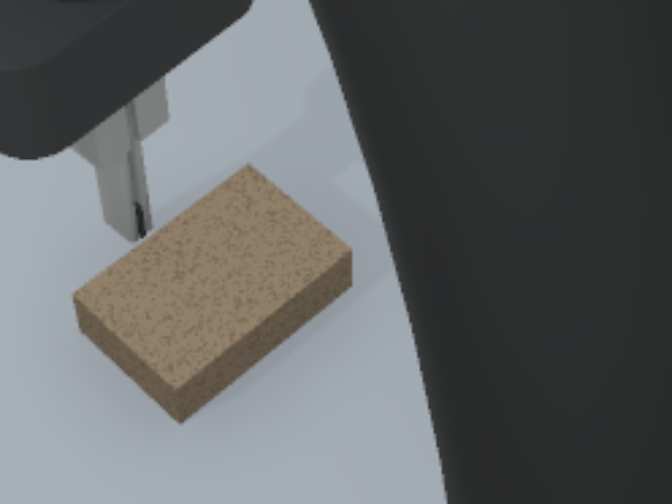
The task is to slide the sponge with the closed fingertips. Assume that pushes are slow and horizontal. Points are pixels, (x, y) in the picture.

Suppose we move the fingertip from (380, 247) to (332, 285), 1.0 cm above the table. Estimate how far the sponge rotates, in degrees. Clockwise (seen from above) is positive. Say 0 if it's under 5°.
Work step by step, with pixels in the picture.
In the picture, it goes mostly left.
The center of mass is at (215, 290).
The push's line passes below the center of mass.
Pushing left, below the center of mass, turns it clockwise.
Answer: 7
